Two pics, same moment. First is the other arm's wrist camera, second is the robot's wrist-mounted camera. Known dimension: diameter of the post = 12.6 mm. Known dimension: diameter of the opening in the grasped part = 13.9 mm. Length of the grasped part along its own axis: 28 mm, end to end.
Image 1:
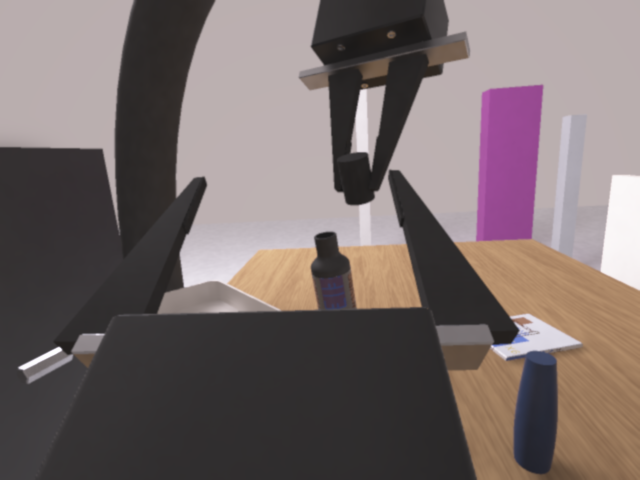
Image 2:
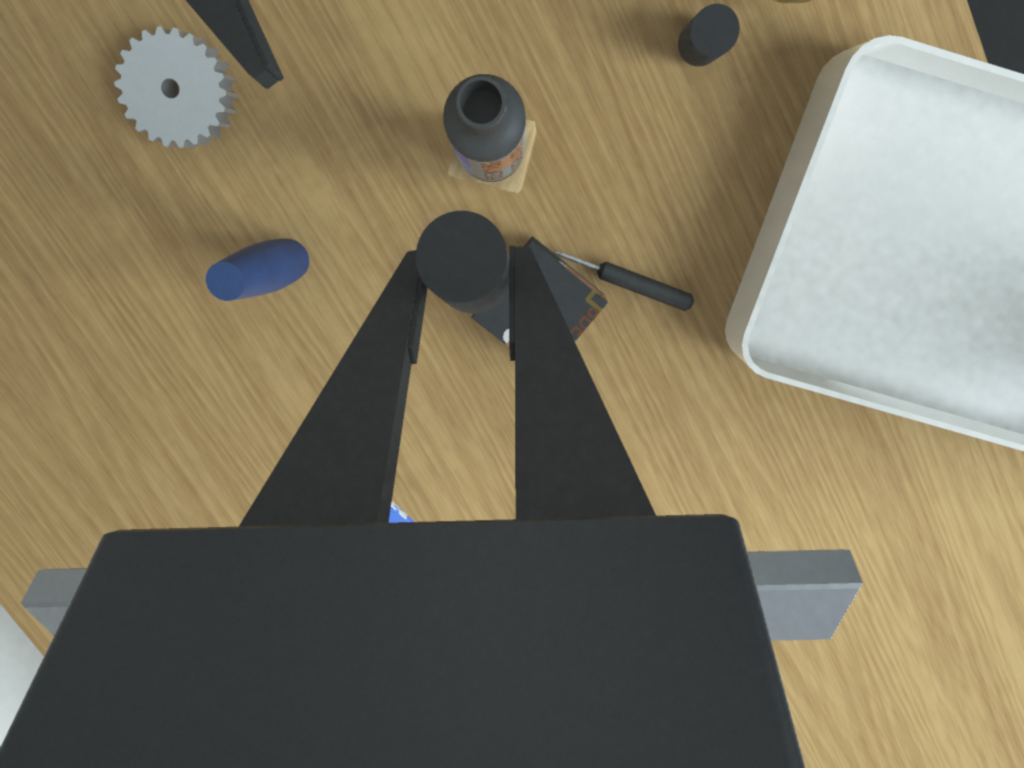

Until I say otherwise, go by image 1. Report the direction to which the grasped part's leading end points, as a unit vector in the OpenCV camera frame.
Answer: [0.22, 0.88, 0.43]
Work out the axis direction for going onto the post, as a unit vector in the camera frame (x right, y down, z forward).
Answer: [0.16, 0.93, 0.32]
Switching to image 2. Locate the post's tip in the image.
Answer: (481, 102)
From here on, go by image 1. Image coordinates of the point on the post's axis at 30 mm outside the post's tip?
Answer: (316, 181)
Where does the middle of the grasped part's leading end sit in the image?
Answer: (360, 199)
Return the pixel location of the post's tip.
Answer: (325, 235)
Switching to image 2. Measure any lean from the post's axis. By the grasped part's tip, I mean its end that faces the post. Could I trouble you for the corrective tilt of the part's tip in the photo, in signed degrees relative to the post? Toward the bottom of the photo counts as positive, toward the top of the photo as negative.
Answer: -8.0°
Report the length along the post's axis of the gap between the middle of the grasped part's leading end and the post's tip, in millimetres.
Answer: 8.5
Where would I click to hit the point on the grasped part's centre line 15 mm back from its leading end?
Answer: (467, 265)
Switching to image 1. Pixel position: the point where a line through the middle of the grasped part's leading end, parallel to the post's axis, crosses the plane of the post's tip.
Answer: (361, 212)
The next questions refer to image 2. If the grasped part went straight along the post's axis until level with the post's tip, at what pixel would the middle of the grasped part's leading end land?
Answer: (475, 274)
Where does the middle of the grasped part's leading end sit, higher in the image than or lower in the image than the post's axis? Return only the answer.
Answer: Lower
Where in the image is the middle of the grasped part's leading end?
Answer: (473, 274)
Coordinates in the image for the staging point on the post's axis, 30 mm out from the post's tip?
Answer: (473, 68)
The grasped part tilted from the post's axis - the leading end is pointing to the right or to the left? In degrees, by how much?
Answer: 1.3 degrees right
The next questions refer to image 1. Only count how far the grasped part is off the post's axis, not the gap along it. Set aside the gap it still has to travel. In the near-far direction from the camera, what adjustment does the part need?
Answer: Move it nearer the camera.
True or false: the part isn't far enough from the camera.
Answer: False
